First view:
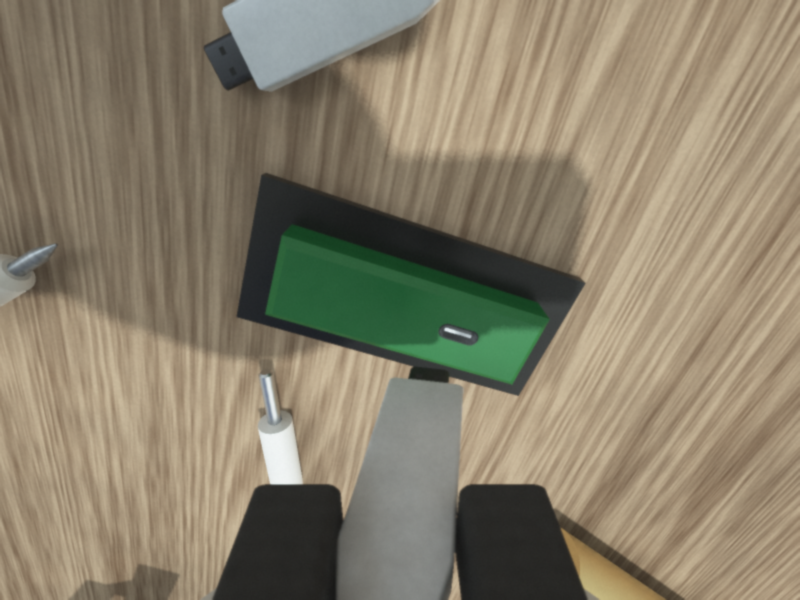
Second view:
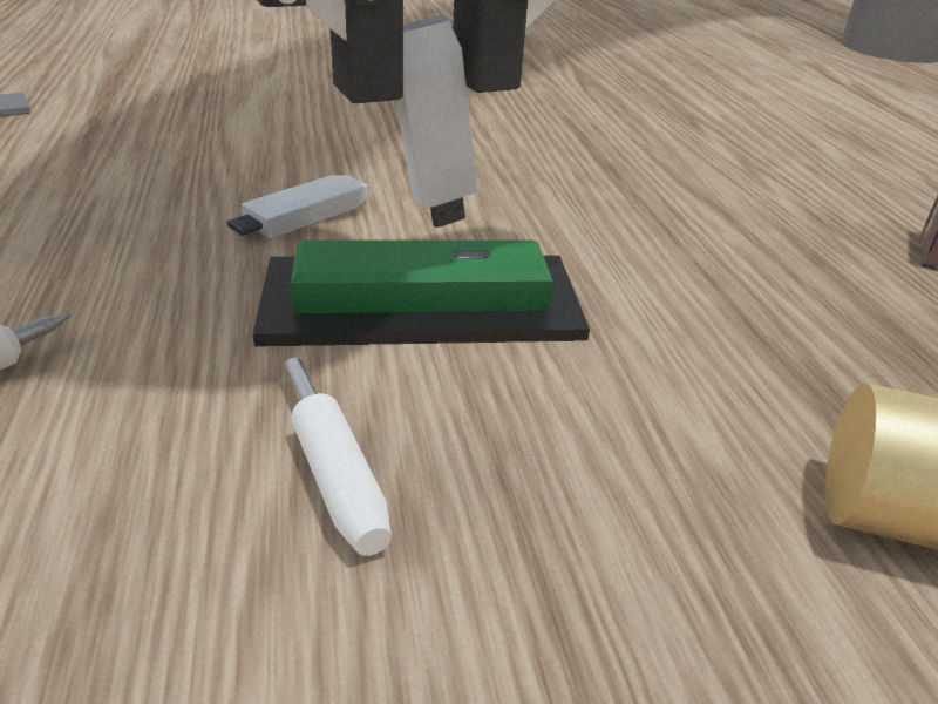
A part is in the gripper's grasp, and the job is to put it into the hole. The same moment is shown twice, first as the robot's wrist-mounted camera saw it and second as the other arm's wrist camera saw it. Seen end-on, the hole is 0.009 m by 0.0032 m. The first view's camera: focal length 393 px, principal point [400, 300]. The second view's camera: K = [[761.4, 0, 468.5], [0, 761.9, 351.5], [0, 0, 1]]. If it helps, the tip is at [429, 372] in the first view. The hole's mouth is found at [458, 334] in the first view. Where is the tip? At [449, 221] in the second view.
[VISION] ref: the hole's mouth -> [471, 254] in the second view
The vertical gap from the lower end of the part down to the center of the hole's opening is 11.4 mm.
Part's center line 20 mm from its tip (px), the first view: [416, 444]
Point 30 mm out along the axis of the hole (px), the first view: [482, 429]
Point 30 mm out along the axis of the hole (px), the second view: [477, 139]
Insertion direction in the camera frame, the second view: [-0.05, 0.81, 0.58]
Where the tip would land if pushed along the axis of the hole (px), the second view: [447, 263]
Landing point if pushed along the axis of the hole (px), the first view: [426, 342]
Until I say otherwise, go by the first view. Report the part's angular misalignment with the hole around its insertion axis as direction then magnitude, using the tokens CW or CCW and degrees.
CCW 19
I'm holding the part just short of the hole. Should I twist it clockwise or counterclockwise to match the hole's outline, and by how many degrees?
Clockwise, 19 degrees.
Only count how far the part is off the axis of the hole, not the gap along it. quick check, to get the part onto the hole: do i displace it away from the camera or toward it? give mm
toward the camera, 0.8 mm
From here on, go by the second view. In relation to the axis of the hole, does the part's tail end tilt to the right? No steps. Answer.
No
